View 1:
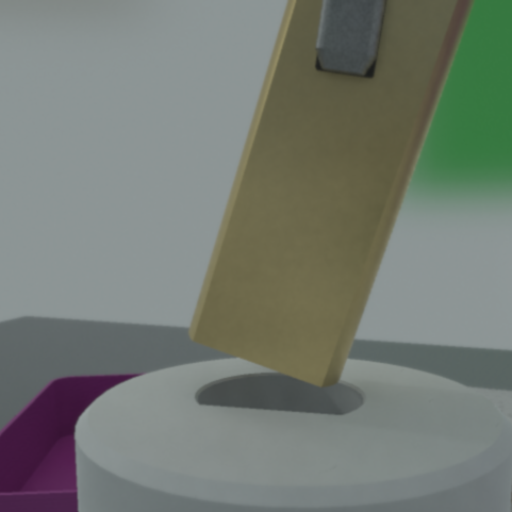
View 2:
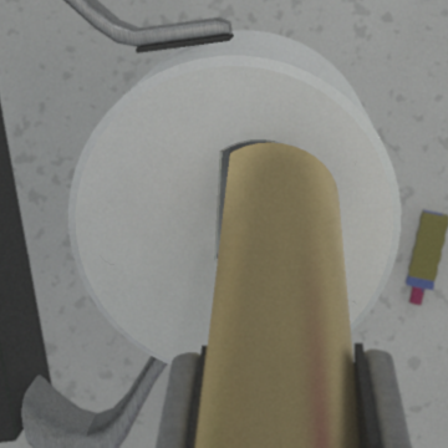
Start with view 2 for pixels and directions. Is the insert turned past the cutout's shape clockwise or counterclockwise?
counterclockwise
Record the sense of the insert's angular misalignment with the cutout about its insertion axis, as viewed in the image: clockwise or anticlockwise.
anticlockwise
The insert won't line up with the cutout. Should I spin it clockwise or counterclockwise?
Spin it 3.4° clockwise.
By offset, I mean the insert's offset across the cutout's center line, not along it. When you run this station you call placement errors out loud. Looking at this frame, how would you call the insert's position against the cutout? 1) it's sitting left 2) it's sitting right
2
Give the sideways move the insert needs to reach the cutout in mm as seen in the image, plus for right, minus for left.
-1.9 mm
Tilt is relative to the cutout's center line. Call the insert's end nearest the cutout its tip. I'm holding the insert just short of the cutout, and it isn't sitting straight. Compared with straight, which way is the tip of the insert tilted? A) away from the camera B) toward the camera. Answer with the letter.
B
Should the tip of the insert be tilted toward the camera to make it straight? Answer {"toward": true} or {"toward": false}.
{"toward": false}
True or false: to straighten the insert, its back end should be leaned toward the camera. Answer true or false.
true
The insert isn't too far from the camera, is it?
No, it isn't.
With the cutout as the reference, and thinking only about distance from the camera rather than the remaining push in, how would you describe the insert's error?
Closer to the camera than the target
